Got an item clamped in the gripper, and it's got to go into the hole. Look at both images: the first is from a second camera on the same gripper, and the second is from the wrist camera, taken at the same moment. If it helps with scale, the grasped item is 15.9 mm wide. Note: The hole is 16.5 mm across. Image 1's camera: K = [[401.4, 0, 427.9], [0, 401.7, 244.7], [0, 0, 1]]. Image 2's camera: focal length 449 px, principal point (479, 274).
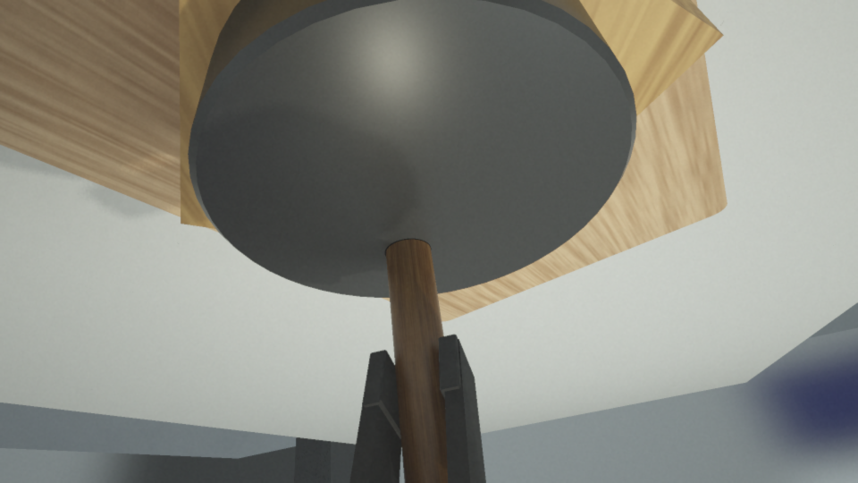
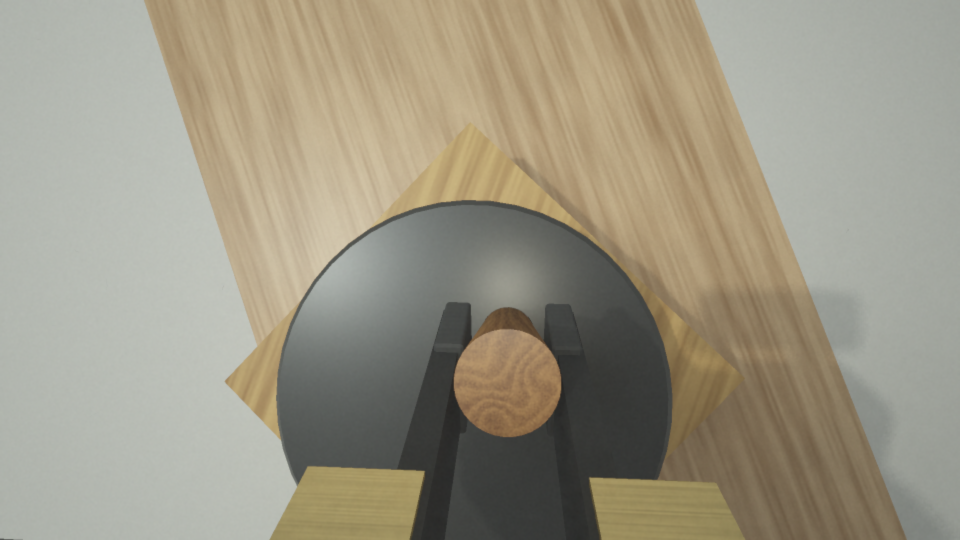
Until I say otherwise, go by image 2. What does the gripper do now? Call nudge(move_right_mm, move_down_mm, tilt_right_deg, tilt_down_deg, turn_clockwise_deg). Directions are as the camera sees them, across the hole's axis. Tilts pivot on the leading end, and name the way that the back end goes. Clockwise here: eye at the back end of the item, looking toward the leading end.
nudge(0.1, 0.2, 0, 0, 0)
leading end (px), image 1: (408, 252)
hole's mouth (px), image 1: (408, 251)
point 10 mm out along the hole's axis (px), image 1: (410, 276)
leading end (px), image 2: (507, 332)
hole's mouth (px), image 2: (507, 333)
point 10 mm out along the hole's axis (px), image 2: (507, 336)
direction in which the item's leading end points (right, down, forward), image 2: [0.06, 0.03, 1.00]
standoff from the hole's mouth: 0.2 mm
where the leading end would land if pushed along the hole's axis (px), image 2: (507, 332)
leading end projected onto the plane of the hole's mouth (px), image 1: (408, 251)
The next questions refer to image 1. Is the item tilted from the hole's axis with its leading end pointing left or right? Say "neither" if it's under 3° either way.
neither
